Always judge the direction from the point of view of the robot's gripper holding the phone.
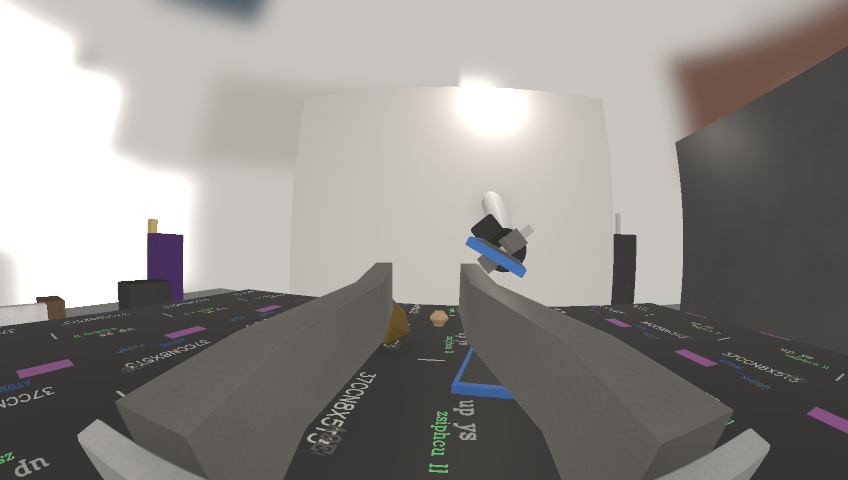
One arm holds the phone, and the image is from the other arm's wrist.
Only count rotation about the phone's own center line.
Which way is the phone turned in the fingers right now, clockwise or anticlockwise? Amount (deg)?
Clockwise, 22°
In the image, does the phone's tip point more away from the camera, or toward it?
Toward
